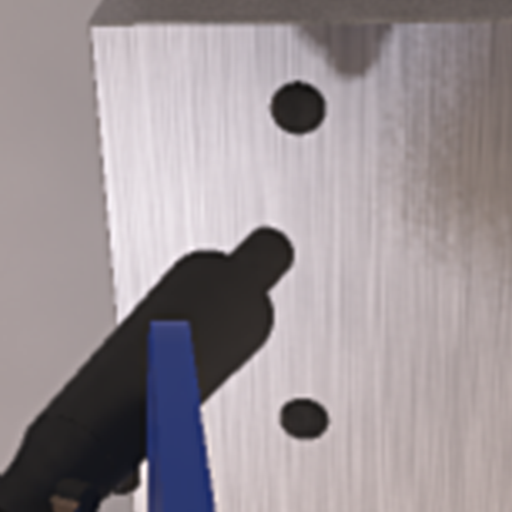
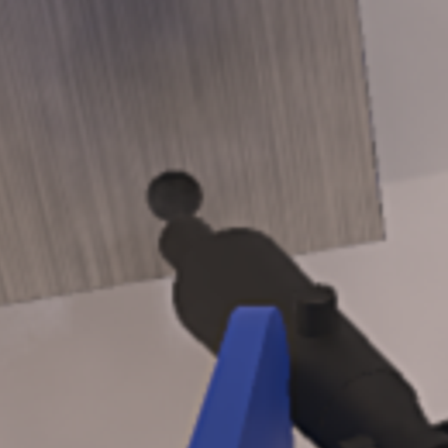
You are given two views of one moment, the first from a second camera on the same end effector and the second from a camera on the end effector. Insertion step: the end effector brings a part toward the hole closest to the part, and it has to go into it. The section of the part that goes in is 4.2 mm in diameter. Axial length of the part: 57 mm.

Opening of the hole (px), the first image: x=298, y=108
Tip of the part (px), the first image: x=270, y=250
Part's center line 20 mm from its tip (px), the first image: x=151, y=374
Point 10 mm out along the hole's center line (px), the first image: x=282, y=156
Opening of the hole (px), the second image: x=174, y=196
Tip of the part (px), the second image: x=184, y=240
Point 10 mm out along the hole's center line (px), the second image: x=184, y=246
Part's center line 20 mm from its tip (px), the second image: x=293, y=346
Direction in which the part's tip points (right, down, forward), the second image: [-0.48, -0.46, 0.75]
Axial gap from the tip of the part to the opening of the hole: 18.1 mm
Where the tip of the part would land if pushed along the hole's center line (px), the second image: x=165, y=150
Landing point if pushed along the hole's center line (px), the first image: x=299, y=155
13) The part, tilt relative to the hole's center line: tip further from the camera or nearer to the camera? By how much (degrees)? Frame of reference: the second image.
0°
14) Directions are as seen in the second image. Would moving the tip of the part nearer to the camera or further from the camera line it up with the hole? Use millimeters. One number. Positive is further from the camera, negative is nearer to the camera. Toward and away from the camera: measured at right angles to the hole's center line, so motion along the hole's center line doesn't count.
4.2
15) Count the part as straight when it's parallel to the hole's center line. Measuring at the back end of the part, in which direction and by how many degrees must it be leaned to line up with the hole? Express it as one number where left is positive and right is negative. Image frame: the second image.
+16°
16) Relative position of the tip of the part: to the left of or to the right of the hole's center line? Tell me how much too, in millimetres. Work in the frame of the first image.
Right, 1.3 mm
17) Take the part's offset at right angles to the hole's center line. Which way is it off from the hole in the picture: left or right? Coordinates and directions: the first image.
Right
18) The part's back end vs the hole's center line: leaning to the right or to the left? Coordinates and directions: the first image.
Left
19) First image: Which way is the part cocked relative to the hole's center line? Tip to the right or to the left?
Right
